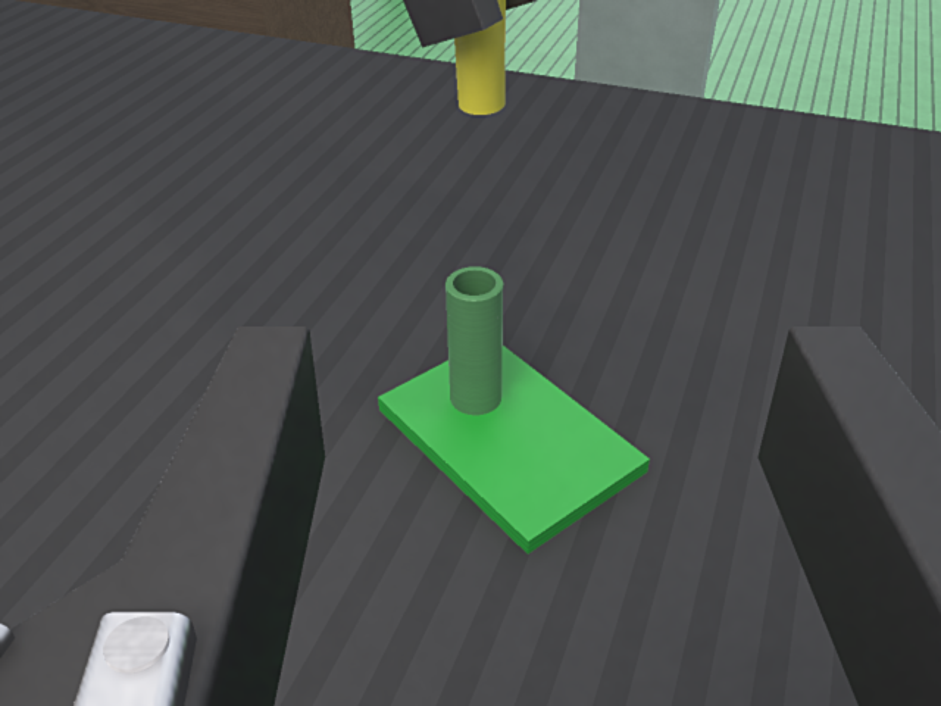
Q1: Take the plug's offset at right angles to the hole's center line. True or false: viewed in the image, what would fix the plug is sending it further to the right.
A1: False
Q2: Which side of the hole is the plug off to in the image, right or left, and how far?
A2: Right, 2.7 mm
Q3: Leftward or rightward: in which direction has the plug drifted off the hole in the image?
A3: Rightward
